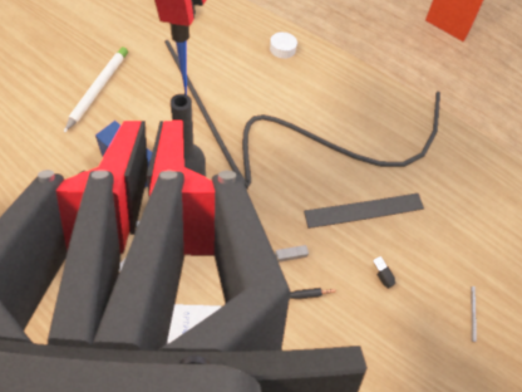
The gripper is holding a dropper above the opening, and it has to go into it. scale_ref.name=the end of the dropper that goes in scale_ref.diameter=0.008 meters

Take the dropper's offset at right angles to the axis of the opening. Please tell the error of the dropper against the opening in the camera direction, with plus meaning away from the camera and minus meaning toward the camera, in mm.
+6.8 mm
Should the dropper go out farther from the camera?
No
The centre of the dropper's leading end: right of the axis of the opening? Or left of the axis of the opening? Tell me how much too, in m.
0.0042 m right
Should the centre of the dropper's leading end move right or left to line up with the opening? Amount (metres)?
0.0042 m left
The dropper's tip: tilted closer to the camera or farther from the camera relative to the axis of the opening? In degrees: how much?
1.1° closer
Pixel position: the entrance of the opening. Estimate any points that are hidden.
(180, 101)
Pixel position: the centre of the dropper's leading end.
(185, 94)
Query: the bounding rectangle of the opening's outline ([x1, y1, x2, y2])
[174, 96, 187, 106]
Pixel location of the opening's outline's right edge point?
(187, 101)
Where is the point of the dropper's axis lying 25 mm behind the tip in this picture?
(183, 70)
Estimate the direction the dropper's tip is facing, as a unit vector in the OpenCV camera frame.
[0.03, 0.59, 0.81]
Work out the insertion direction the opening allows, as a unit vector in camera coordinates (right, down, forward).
[0.01, 0.57, 0.82]
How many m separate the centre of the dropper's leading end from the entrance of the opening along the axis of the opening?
0.0002 m
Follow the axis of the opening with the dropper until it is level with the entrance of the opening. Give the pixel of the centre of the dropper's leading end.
(185, 94)
